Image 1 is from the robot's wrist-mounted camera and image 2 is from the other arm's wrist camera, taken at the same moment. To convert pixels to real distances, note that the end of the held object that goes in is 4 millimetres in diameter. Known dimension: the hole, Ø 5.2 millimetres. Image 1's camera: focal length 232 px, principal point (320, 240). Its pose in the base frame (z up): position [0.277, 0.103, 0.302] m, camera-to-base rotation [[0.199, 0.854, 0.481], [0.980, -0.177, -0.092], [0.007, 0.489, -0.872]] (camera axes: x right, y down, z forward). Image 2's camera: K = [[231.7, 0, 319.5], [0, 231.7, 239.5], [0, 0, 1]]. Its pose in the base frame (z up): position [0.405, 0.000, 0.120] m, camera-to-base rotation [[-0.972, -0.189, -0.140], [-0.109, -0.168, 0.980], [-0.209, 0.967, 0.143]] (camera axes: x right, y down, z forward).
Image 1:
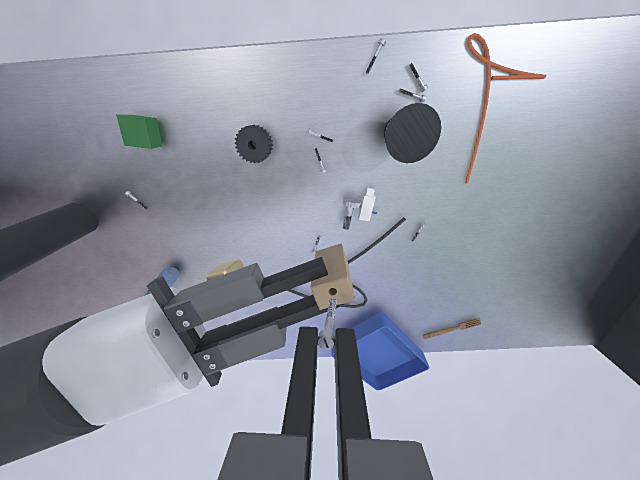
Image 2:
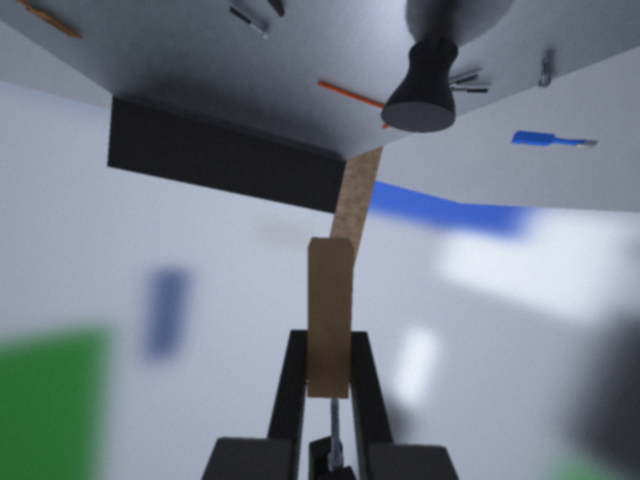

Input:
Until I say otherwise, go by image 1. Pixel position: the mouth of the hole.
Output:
(332, 291)
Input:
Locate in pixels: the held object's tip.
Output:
(333, 301)
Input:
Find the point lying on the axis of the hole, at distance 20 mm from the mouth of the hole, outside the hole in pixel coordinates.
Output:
(333, 311)
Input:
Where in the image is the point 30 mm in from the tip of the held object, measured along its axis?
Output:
(326, 339)
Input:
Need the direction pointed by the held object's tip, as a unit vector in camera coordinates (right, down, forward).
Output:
[0.15, -0.31, 0.94]
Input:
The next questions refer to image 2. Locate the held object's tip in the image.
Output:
(334, 400)
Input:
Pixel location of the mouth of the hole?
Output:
(332, 377)
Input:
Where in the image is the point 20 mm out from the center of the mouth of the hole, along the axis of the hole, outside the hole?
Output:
(331, 415)
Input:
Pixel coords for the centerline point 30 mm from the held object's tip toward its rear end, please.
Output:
(335, 461)
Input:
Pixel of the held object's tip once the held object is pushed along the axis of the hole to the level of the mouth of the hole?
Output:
(335, 376)
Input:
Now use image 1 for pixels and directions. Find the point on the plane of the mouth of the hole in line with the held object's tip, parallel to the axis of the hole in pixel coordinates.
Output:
(332, 289)
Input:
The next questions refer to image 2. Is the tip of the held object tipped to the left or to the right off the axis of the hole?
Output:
Left
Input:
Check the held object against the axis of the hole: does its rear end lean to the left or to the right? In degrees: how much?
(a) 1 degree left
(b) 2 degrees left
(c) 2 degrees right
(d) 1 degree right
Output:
c
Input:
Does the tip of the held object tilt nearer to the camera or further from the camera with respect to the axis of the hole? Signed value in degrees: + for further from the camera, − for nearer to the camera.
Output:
6
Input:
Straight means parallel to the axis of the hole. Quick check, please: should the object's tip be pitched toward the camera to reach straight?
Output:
Yes
